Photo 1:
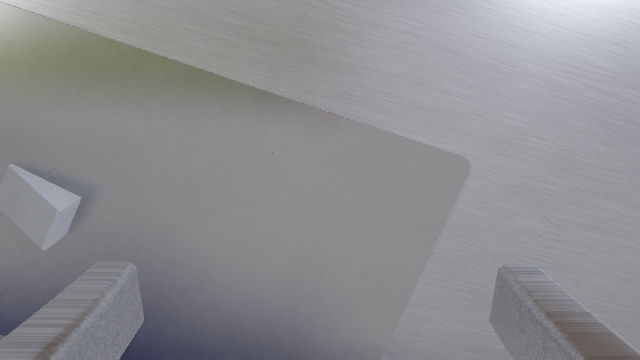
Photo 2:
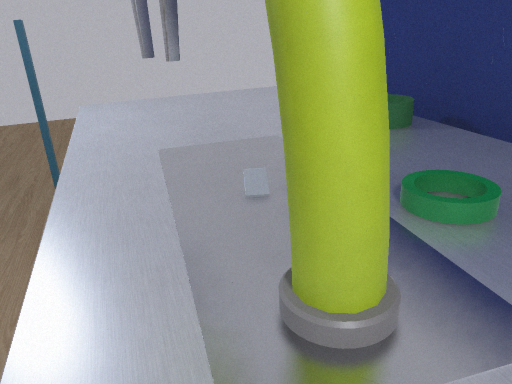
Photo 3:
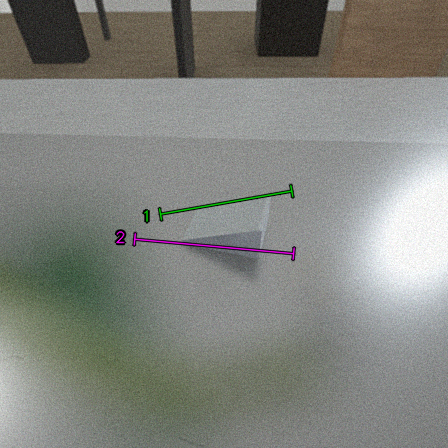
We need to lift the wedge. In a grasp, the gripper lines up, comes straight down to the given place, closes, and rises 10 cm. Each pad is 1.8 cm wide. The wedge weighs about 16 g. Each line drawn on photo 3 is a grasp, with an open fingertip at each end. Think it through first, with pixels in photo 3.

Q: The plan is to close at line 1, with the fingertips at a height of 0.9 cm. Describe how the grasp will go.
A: Open fingertips: [160, 214] and [291, 191]
Way in: clear.
The fingers overlap it by 0.9 cm from their tips.
They meet a corner or a slope.
That's too steep for friction to hold.
Answer: It slips out of the fingers as they lift.
